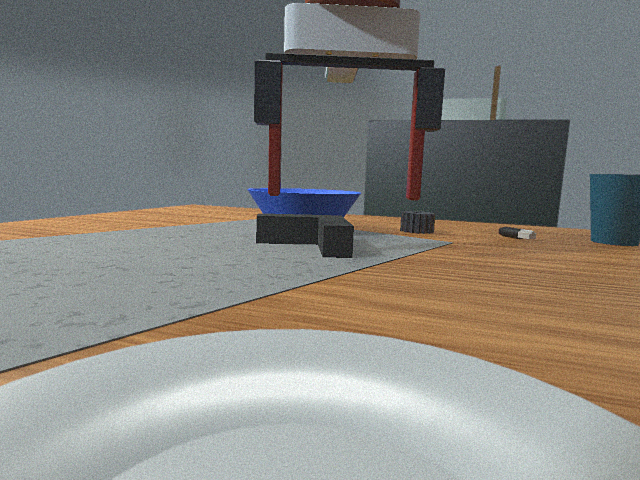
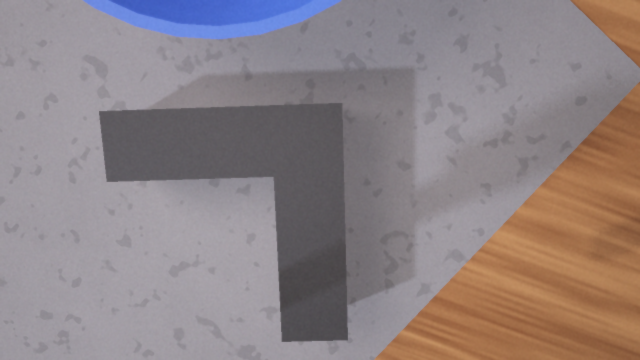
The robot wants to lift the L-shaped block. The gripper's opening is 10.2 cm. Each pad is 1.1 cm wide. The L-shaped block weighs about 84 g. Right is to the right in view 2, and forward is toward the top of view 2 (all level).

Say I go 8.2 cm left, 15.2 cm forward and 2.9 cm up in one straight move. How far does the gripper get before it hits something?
All the way
